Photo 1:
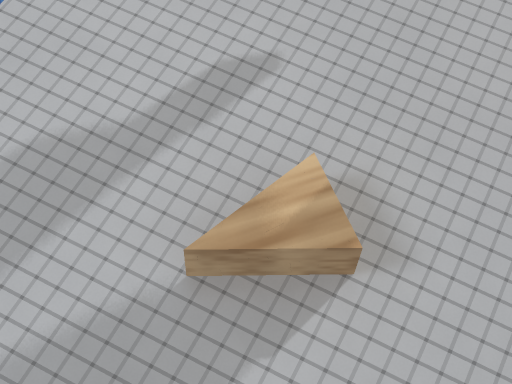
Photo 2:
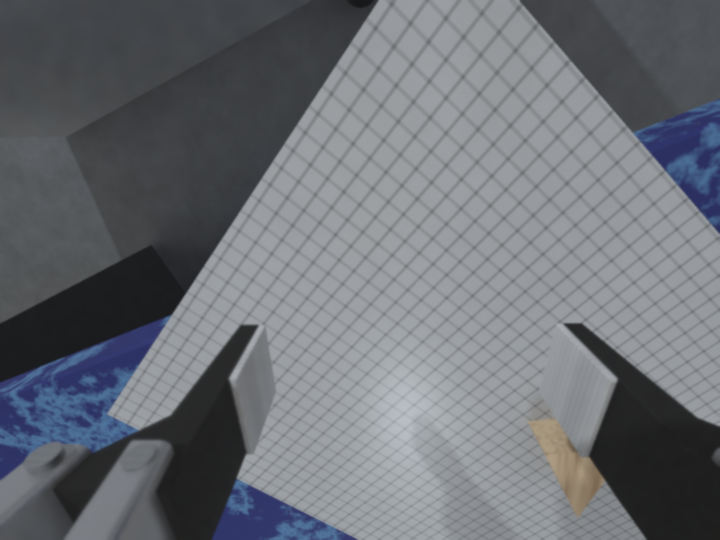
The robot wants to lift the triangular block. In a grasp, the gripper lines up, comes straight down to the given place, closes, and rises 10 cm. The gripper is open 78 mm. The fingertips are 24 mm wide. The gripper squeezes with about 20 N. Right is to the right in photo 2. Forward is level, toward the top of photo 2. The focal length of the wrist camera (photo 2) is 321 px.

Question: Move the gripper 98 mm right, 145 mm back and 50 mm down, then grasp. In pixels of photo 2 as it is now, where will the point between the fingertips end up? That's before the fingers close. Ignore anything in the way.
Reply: (547, 502)

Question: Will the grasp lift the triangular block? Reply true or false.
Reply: true

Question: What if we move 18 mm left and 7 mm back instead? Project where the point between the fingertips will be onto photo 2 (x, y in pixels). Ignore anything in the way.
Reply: (344, 377)

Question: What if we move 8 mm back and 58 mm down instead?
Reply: (392, 290)

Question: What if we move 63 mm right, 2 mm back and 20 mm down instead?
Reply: (585, 328)

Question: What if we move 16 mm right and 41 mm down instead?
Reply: (436, 292)

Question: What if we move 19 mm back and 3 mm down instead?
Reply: (402, 402)

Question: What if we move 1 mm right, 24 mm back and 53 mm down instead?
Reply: (393, 327)
